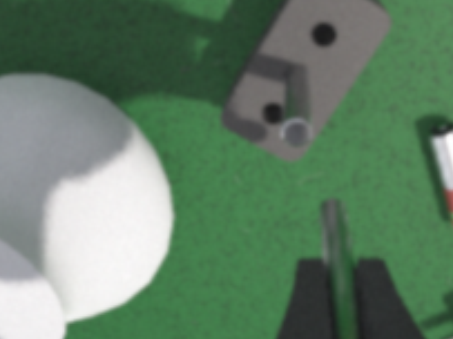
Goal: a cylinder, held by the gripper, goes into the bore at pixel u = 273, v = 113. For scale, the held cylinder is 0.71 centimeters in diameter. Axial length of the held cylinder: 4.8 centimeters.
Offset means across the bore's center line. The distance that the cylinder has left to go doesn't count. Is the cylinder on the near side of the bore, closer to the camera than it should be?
No
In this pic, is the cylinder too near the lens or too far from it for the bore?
Too far
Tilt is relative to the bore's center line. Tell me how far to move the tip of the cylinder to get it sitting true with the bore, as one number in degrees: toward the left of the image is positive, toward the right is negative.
-2°
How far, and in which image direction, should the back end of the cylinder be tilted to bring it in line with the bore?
2° to the left
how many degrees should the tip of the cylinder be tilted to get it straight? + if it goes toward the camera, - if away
-4°
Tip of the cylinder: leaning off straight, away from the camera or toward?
Toward
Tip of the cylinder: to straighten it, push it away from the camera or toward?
Away
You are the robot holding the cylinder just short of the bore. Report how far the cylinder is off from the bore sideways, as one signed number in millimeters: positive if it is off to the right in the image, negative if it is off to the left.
+16 mm
